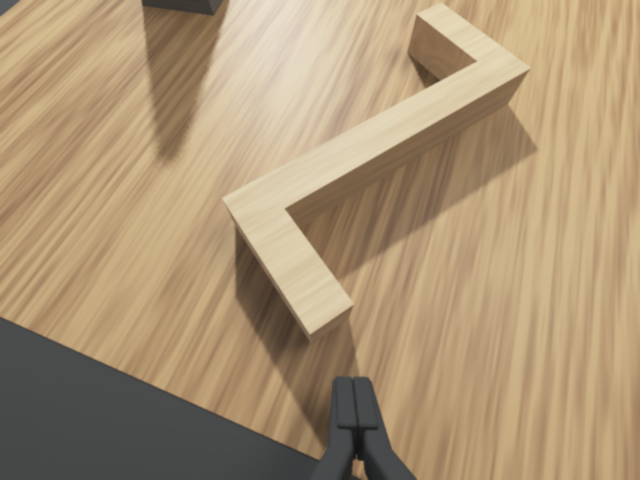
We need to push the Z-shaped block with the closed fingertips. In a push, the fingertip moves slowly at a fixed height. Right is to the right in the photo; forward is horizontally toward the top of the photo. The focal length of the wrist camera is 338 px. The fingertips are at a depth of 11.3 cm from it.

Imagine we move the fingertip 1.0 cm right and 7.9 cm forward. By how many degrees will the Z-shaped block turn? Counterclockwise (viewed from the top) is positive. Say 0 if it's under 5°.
0

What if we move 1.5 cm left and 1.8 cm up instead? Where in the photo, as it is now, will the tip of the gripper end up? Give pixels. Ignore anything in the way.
(303, 390)

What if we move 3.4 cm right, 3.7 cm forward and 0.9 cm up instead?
(444, 278)

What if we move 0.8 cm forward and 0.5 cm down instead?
(349, 366)
